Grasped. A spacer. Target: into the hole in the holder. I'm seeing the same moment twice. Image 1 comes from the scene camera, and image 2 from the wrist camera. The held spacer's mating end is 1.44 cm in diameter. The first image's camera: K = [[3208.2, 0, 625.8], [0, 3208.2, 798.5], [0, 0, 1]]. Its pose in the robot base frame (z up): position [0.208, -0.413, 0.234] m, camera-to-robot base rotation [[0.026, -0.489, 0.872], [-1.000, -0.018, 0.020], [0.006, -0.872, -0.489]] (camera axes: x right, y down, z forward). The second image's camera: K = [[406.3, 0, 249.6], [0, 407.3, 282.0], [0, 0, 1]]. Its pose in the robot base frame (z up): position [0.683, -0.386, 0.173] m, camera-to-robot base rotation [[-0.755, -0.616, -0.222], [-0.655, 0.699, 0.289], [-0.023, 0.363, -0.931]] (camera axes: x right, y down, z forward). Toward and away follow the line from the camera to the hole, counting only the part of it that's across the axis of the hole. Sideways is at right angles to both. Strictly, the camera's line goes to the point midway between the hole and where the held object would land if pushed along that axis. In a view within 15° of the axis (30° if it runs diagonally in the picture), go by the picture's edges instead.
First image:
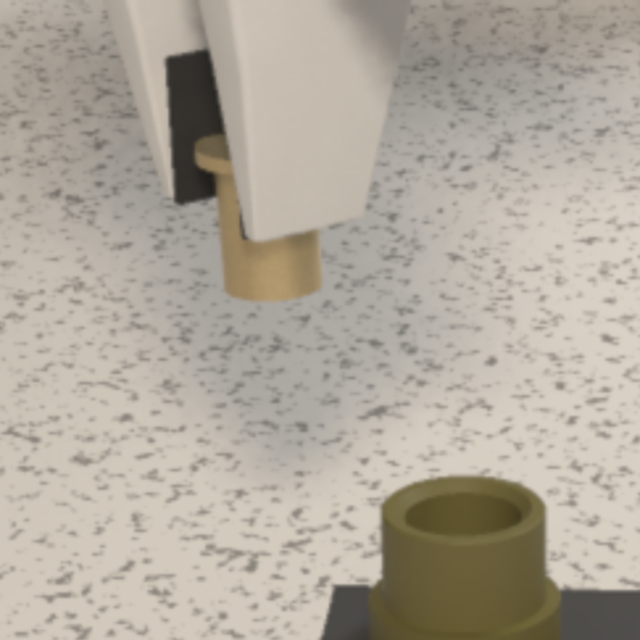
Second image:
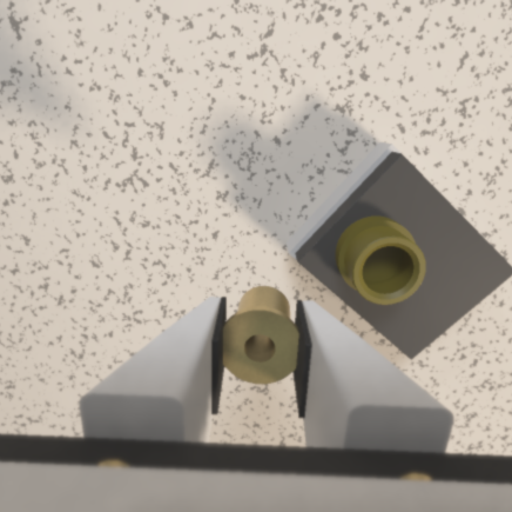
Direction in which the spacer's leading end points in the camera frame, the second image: [0.08, -0.36, 0.93]
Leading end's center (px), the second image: [264, 309]
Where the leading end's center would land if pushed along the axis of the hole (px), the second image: [263, 281]
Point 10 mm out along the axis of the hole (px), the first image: [461, 441]
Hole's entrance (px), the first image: [463, 507]
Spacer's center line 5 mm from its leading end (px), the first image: [271, 253]
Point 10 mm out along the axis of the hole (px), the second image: [399, 283]
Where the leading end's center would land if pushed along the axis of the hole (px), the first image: [280, 426]
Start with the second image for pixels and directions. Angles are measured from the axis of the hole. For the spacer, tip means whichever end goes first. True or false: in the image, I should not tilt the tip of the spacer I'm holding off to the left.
False
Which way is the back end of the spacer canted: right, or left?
It's canted left.
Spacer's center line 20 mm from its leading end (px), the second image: [260, 346]
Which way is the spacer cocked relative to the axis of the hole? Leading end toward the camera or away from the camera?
Away
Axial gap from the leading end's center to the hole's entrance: 22 mm
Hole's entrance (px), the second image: [389, 272]
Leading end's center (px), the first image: [273, 286]
